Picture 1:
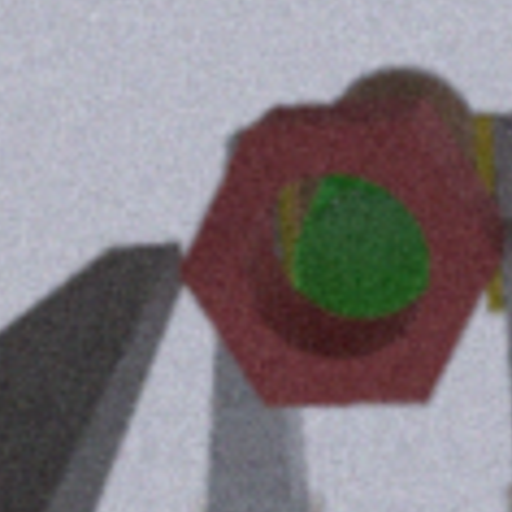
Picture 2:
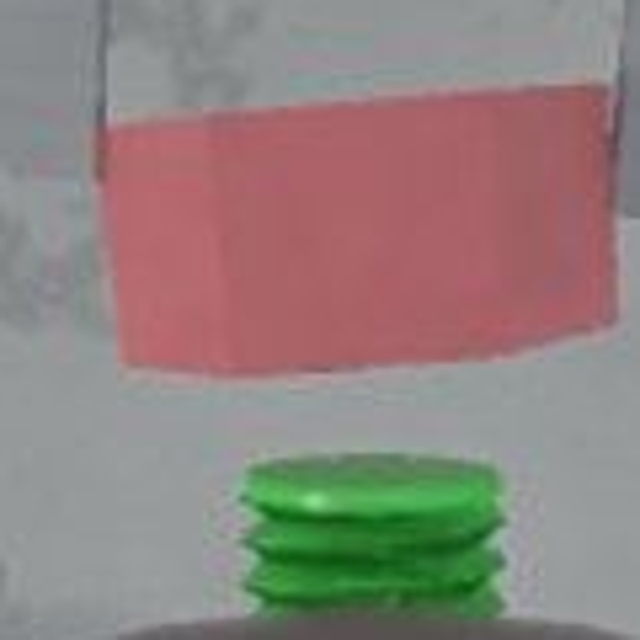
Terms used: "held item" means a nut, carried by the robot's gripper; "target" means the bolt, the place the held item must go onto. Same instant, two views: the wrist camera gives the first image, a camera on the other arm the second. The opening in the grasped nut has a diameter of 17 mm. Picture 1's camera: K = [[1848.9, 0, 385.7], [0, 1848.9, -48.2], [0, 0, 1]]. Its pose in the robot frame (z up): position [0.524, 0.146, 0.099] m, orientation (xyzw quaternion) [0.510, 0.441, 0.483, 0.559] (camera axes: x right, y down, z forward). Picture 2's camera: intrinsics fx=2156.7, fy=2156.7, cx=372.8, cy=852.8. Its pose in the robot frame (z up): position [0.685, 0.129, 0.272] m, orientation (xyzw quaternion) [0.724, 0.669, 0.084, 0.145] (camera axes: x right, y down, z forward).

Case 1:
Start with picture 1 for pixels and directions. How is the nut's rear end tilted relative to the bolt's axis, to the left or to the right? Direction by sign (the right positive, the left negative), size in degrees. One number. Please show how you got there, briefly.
Leading end at (359, 231)
10 mm back along its center line: (342, 256)
If it were straight, that would be at (351, 256)
The difference has a component of 9.1 px to the left
At about 10.93 px/mm, that's 9.1 / 10.93 = 0.8 mm
Its rear end leans asin(0.8 / 10) = 5° that way, so its leading end points to the right
So: -5
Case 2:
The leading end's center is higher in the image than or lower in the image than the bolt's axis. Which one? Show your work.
Leading end at (359, 231), bolt at (369, 269)
Gap along the axis ≈ 6.5 mm
Pushed straight on, it lands at (363, 216)
Its miss has a component of 53.3 px toward the top of the picture
Scale that way ≈ 9.83 px/mm
Offset = 53.3 / 9.83 = 5.4 mm
So: higher
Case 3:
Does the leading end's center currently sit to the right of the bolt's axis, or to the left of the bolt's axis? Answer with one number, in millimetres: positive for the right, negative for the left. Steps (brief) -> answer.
Leading end at (359, 231), bolt at (369, 269)
Gap along the axis ≈ 6.5 mm
Pushed straight on, it lands at (363, 216)
Its miss has a component of 5.5 px to the left
Scale that way ≈ 9.96 px/mm
Offset = 5.5 / 9.96 = 0.6 mm
So: -0.6
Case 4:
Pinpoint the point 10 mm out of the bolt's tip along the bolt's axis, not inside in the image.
(362, 295)
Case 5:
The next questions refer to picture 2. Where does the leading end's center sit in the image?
(370, 347)
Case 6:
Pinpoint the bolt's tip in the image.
(373, 471)
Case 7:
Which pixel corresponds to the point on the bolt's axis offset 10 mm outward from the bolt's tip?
(373, 292)
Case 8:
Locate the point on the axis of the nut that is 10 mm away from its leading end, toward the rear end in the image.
(355, 170)
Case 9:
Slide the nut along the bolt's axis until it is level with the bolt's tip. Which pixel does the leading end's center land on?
(370, 458)
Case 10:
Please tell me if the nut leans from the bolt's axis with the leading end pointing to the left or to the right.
right
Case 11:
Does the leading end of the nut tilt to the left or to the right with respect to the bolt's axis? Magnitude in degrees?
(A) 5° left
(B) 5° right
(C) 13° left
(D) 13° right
B
